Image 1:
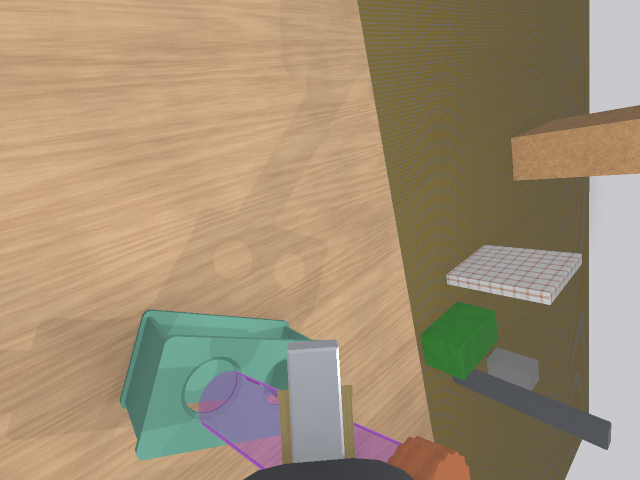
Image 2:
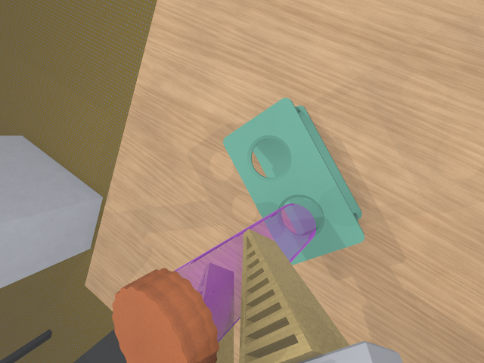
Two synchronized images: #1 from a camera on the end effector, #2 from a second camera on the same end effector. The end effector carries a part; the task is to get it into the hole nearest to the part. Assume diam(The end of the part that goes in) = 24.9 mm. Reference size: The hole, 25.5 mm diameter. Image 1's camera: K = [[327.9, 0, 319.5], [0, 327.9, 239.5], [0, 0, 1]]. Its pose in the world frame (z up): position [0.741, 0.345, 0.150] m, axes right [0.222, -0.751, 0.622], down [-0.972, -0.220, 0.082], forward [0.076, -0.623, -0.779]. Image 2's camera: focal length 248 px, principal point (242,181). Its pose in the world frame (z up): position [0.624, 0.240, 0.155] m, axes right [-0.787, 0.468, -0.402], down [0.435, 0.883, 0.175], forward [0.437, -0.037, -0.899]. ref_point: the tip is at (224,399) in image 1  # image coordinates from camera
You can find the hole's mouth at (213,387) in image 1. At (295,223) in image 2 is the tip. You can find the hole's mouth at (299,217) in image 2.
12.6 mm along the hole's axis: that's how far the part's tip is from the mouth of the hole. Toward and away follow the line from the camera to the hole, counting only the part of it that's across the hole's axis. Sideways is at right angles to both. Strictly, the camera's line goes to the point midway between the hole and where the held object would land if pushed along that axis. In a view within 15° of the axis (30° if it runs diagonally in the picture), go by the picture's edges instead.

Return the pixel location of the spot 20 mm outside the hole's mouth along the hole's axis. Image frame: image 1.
(231,408)
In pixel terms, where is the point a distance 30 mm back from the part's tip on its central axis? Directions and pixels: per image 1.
(264,422)
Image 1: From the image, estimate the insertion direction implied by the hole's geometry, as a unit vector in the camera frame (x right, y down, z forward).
[-0.62, -0.08, 0.78]
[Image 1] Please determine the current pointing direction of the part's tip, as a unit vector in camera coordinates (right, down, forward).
[-0.71, 0.05, 0.70]
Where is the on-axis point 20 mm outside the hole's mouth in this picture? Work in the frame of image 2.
(293,228)
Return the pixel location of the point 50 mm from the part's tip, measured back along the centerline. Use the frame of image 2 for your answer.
(250,260)
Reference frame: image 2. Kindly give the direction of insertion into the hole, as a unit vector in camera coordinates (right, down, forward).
[0.40, -0.18, 0.90]
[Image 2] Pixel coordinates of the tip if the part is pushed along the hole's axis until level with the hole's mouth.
(299,217)
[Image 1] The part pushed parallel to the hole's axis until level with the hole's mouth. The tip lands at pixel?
(213,387)
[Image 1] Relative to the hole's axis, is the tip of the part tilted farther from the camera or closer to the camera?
Farther
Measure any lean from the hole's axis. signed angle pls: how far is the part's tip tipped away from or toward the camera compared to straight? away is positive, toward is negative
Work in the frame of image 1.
+3°
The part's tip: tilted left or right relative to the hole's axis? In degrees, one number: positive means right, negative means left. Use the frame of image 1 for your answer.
-10
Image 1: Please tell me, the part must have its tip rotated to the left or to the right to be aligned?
To the right.
